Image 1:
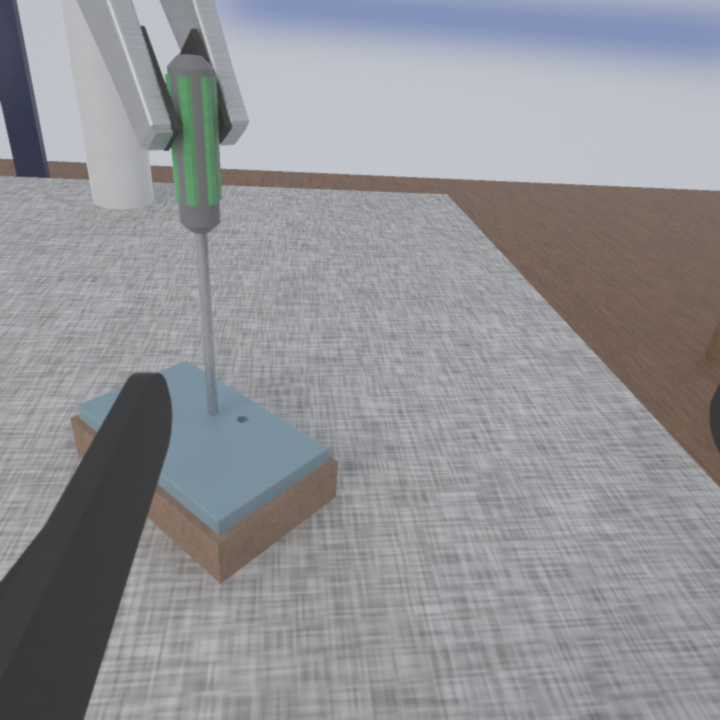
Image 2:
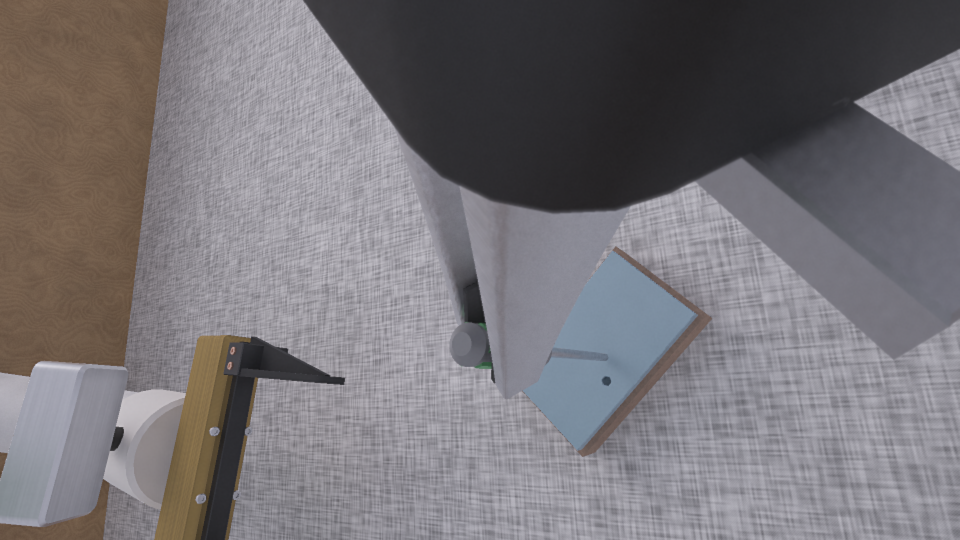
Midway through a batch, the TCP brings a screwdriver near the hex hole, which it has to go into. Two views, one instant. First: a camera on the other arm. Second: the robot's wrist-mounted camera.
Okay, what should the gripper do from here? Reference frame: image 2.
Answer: Shift the screwdriver 11.4 mm down in the image. Then push it straight in.
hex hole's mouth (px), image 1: [242, 418]
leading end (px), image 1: [213, 413]
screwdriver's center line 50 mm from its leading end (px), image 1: [205, 295]
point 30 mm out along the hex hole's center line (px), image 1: [240, 351]
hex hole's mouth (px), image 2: [606, 381]
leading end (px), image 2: [604, 357]
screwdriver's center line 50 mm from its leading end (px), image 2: [564, 353]
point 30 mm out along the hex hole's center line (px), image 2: [584, 381]
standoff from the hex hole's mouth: 1.7 mm
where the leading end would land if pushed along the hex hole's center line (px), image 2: [606, 357]
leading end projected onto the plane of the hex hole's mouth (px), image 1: [213, 417]
